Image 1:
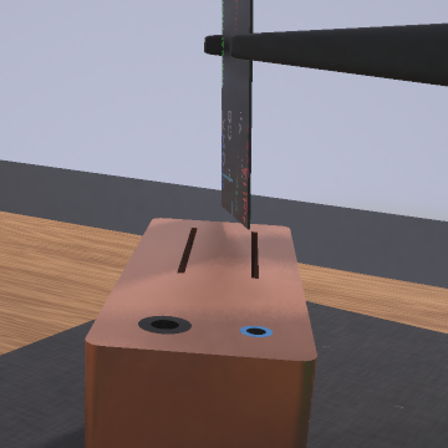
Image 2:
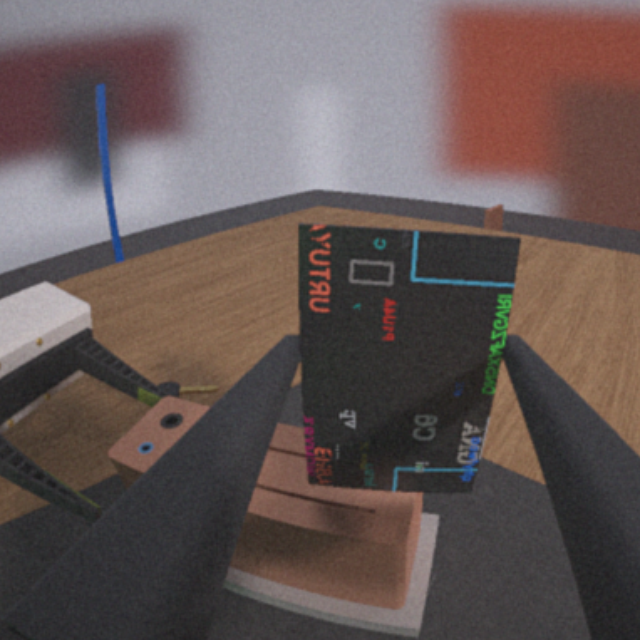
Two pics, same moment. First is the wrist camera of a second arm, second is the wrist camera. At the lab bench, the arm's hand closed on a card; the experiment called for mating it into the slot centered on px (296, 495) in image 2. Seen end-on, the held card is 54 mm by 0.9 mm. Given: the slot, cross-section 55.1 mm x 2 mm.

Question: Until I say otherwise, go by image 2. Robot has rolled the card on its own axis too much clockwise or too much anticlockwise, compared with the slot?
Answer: anticlockwise
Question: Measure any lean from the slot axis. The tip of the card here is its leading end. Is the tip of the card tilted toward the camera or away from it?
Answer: toward
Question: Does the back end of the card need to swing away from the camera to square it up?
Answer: No
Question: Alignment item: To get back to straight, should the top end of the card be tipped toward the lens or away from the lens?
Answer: The top end should be tipped 2° toward the lens.
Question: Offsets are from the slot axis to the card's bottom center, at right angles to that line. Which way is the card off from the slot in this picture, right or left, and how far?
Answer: Right, 31 mm
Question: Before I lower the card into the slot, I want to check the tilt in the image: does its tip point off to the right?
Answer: No
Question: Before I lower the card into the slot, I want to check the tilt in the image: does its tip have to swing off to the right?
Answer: Yes
